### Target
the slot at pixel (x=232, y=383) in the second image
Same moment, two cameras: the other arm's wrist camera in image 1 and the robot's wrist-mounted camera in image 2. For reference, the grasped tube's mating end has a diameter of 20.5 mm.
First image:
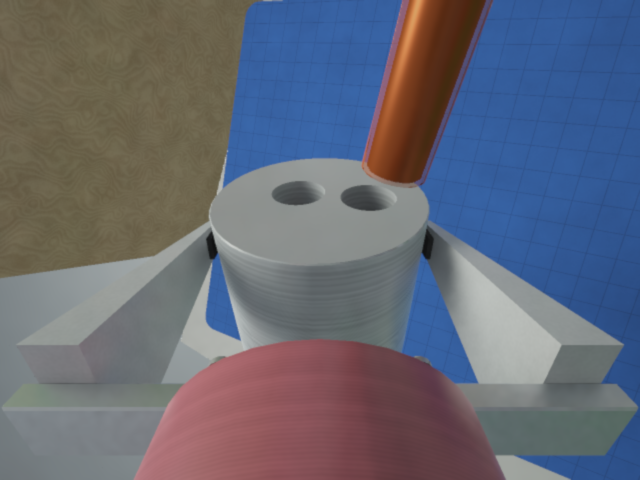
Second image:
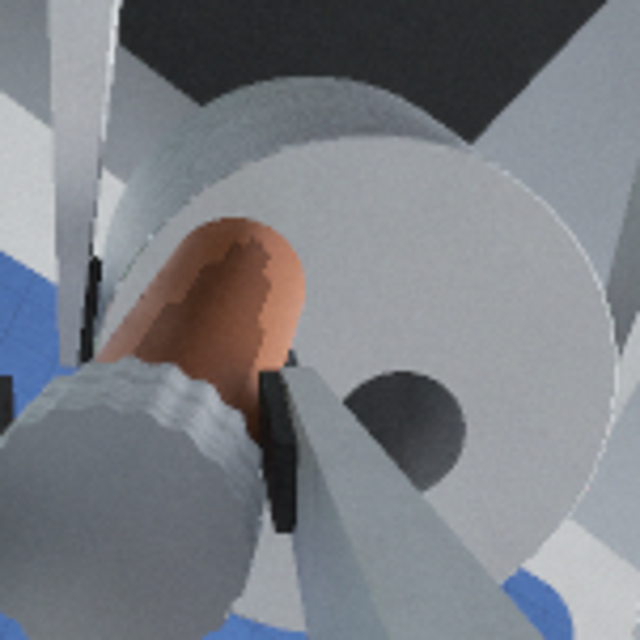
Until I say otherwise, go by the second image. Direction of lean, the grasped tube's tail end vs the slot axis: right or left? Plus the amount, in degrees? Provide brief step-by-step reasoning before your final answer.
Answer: Tip at (235, 286)
50 mm back along its center line: (177, 400)
If it were straight, that would be at (264, 402)
The difference has a component of 85.0 px left
At about 8.94 px/mm, that's 85.0 / 8.94 = 9.5 mm
Its tail end leans asin(9.5 / 50) = 11° that way, so its tip points right
Answer: Left, 11 degrees

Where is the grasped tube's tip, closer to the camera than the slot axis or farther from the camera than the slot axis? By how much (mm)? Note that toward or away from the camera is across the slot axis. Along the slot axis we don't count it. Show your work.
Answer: The second image: tip at (235, 286), slot at (232, 383)
The first image: tip at (392, 175), slot at (368, 197)
Let g be the gap along the axis, d the offset away from the second image's camera, and s the offset to the right in the second image
s ≈ 3.6 mm
In the second image it looks -13.8 mm out along the axis: 0.33 g + 0.94 d - 0.02 s = -13.8
In the first image it looks 7.3 mm out along the axis: 0.89 g + 0.4 d - 0.22 s = 7.3
Solving: g = 18.6 mm, d = -21.1 mm
Answer: Closer, 21.1 mm
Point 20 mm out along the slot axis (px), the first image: (371, 148)
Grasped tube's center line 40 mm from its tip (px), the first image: (438, 25)
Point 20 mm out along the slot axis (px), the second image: (241, 427)
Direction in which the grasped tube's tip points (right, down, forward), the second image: [0.21, -0.37, 0.90]
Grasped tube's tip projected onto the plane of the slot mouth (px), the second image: (227, 255)
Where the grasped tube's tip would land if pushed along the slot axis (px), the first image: (386, 224)
